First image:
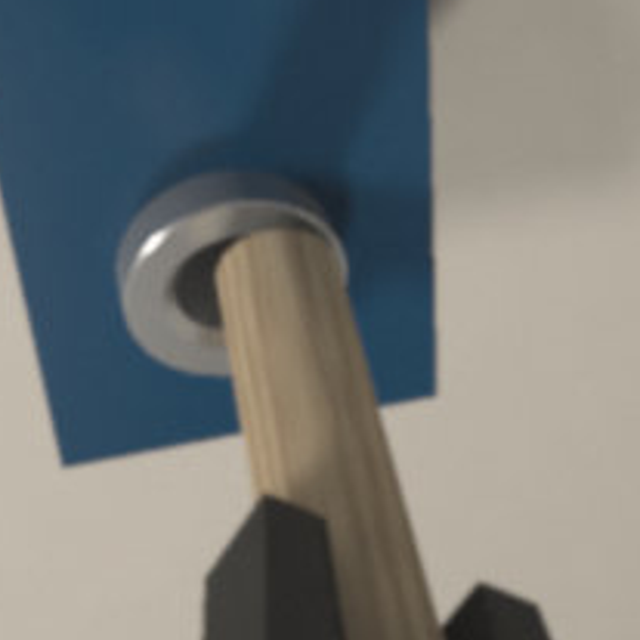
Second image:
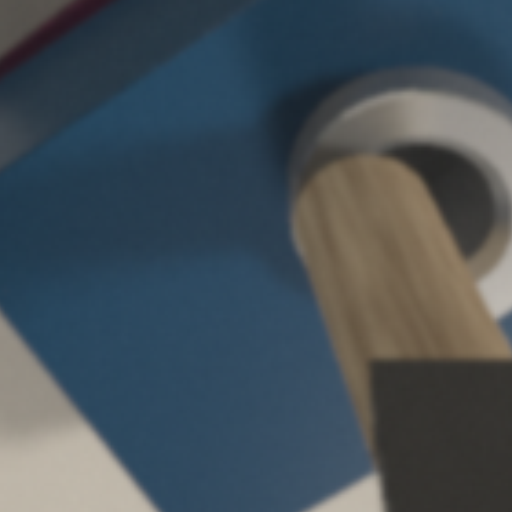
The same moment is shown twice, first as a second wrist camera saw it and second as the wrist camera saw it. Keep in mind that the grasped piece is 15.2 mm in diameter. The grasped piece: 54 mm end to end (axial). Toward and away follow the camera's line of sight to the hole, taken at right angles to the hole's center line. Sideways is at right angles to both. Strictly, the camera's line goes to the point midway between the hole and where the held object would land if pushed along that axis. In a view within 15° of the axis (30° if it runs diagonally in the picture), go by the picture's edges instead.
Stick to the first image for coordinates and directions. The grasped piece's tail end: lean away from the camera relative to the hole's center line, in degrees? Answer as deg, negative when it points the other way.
4
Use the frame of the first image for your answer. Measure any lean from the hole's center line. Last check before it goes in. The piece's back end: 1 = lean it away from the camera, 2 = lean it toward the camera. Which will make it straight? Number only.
2
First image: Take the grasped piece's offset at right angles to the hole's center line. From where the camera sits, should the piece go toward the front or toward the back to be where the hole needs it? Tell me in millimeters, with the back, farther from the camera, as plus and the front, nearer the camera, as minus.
+4 mm
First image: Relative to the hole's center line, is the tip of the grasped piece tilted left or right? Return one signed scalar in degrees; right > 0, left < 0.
7
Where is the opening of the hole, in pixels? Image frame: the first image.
(236, 293)
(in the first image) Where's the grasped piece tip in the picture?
(274, 260)
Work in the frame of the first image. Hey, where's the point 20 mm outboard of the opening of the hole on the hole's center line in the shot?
(278, 416)
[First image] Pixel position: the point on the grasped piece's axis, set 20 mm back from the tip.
(304, 395)
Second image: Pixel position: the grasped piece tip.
(358, 208)
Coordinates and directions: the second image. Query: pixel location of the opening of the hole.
(424, 216)
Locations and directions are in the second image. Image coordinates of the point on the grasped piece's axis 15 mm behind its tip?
(393, 289)
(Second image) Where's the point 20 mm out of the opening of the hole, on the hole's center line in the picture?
(453, 322)
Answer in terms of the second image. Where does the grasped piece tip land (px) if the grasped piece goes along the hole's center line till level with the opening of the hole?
(358, 204)
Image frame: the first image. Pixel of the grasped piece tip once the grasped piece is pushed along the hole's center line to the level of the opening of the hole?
(272, 255)
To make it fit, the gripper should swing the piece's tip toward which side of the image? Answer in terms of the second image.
Right
